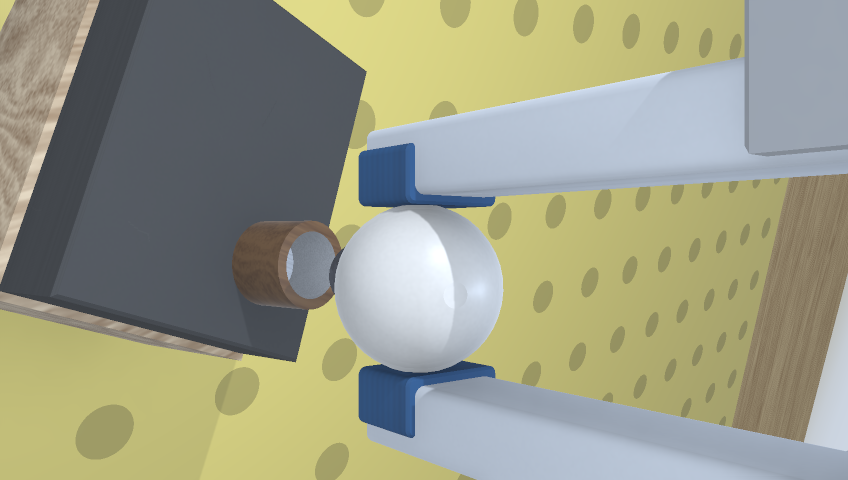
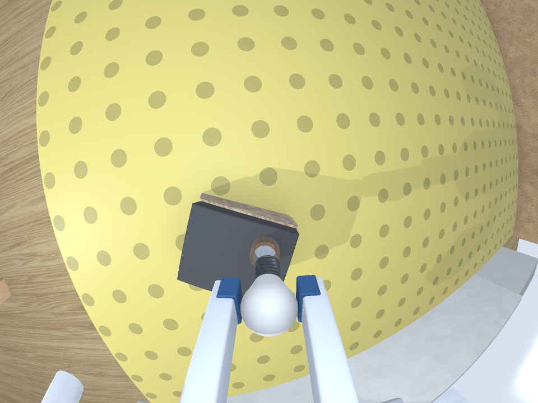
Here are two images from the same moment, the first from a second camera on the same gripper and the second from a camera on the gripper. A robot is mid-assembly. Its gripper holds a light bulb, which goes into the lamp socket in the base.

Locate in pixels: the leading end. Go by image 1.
[359, 275]
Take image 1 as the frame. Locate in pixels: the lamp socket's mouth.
[312, 265]
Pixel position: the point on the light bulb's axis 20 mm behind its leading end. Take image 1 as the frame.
[395, 282]
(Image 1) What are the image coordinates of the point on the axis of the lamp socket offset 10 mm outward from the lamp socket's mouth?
[345, 266]
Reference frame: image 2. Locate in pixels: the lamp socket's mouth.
[264, 256]
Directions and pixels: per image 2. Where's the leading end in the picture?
[267, 262]
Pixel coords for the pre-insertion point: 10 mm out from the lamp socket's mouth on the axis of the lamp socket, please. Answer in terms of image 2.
[264, 261]
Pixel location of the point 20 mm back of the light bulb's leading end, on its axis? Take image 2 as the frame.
[268, 290]
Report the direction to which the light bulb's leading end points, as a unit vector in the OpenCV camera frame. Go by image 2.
[-0.03, -0.55, 0.83]
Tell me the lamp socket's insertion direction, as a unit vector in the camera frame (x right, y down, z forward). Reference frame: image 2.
[0.00, -0.08, 1.00]
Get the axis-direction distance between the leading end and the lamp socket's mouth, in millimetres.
13
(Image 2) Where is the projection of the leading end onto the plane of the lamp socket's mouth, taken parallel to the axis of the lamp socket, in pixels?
[267, 255]
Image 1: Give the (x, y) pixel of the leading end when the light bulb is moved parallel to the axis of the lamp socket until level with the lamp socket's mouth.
[314, 272]
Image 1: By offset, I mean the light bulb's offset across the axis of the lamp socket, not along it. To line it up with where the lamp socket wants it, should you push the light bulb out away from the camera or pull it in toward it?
Pull in
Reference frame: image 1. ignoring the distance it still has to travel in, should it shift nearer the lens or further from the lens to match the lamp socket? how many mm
nearer the lens, 1 mm
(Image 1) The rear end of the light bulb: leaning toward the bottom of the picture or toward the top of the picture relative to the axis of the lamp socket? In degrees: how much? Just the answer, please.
3° down
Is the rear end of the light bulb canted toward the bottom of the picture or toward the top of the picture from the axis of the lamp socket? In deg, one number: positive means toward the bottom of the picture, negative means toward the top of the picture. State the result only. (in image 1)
3
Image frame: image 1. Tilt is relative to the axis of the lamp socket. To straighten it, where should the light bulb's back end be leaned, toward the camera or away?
It should be leaned away from the camera.
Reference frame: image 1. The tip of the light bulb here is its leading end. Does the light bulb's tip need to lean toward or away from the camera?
It needs to lean toward the camera.
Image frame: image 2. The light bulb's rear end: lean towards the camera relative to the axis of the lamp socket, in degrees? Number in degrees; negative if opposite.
-29
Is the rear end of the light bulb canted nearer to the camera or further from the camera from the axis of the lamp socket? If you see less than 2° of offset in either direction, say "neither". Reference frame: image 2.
further
